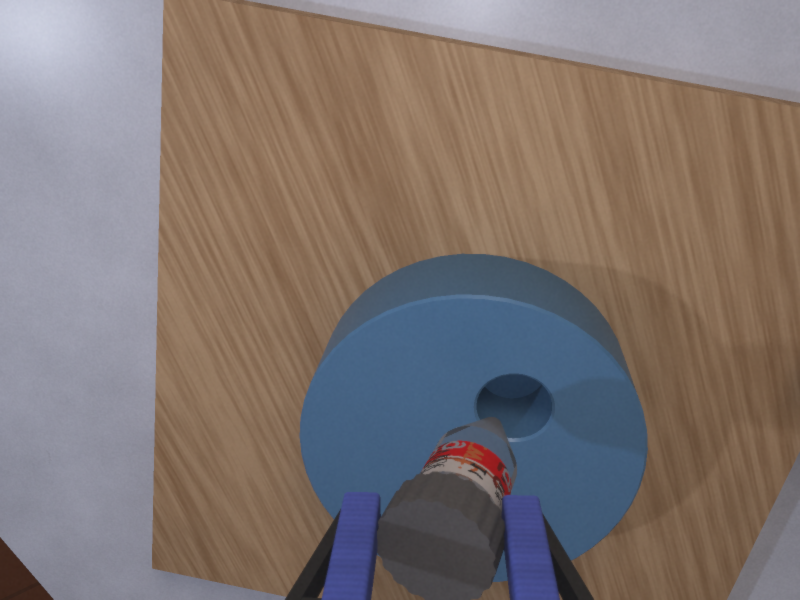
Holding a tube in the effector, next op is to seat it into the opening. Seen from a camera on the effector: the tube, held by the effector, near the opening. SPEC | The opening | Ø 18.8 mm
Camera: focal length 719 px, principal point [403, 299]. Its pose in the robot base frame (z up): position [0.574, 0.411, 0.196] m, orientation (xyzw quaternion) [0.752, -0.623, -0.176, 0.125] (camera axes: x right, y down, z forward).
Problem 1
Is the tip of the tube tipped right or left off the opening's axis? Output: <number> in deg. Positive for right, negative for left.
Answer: +13

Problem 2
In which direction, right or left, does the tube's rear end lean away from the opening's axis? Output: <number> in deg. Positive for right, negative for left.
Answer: -13

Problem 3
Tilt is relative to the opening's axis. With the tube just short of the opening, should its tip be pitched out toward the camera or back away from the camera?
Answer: Out toward the camera

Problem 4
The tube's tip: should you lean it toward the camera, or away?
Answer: toward

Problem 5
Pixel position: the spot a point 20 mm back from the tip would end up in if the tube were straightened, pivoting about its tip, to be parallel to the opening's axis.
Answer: [493, 480]

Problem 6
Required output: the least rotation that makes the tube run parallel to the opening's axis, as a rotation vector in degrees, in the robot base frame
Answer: [14, 0, 0]

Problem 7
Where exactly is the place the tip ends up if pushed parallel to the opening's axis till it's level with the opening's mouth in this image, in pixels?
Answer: [492, 393]

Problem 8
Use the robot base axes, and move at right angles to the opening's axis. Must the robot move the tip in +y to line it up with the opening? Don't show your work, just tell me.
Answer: No

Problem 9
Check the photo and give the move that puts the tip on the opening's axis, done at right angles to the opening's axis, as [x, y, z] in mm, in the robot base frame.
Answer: [-2.9, -6.1, 0.0]

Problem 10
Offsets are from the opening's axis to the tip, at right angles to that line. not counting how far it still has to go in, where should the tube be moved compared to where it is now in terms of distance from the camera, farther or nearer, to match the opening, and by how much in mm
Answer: farther, 4.3 mm

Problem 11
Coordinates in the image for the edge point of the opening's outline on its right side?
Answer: [552, 408]

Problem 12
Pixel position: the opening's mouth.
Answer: [514, 408]

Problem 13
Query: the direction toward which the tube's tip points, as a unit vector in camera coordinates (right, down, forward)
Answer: [0.34, -0.35, 0.88]

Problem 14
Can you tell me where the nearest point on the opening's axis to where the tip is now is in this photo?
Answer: [516, 440]

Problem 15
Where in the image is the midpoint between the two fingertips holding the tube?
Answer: [440, 509]

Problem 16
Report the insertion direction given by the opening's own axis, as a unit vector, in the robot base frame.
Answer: [0.00, 0.00, -1.00]
